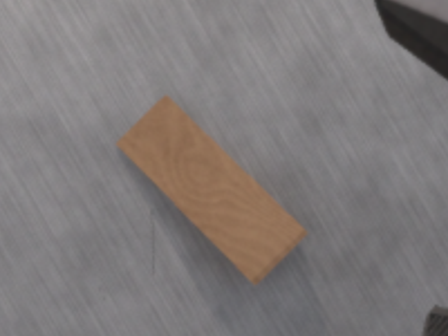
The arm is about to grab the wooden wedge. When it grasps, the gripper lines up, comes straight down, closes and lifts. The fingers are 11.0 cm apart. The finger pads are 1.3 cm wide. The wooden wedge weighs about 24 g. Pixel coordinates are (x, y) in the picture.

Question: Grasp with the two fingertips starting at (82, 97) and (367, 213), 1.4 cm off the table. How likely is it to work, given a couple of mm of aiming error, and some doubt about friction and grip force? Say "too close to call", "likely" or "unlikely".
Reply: unlikely
